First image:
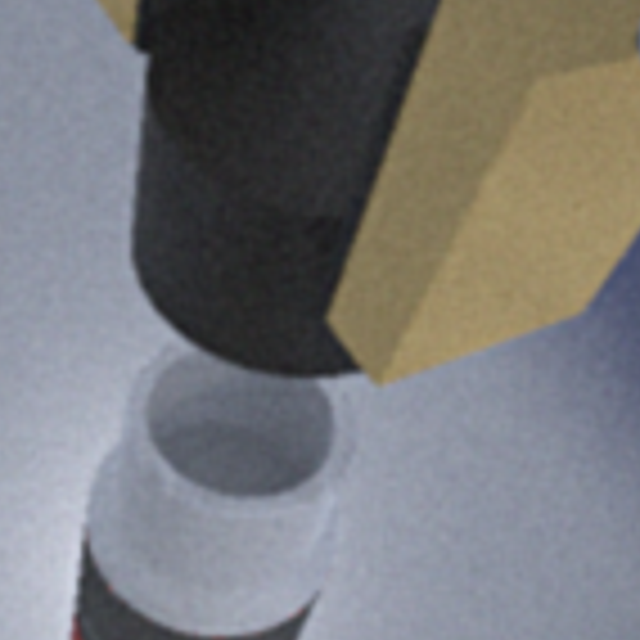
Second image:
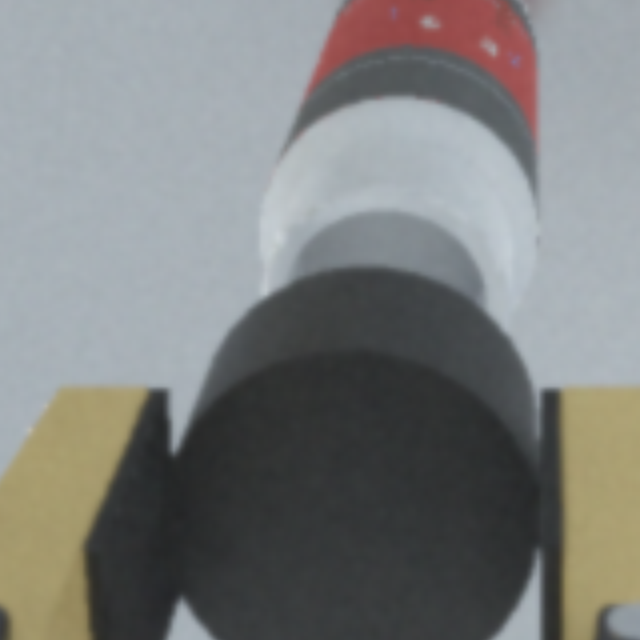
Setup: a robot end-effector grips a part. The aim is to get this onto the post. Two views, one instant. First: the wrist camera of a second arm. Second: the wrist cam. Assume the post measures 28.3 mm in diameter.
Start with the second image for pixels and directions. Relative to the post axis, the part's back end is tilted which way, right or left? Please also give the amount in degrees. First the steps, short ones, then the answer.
Leading end at (369, 424)
20 mm back along its center line: (352, 517)
If it were straight, that would be at (350, 524)
The difference has a component of 0.6 px right
At about 11.14 px/mm, that's 0.6 / 11.14 = 0.1 mm
Its back end leans asin(0.1 / 20) = 0° that way
So: 0 degrees
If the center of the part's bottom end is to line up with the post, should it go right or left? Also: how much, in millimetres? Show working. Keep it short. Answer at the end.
Leading end at (369, 424), post at (385, 305)
Gap along the axis ≈ 28.0 mm
Pushed straight on, it lands at (389, 313)
Its miss has a component of 5.1 px right
Scale that way ≈ 8.82 px/mm
Offset = 5.1 / 8.82 = 0.6 mm
So: left, 0.6 mm
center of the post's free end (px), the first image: (240, 418)
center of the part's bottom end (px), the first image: (293, 250)
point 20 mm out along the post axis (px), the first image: (272, 308)
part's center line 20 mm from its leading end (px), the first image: (330, 94)
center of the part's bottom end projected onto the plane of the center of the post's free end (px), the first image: (246, 413)
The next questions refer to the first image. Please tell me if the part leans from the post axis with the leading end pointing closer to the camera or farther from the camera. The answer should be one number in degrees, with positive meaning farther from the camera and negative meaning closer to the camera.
+1
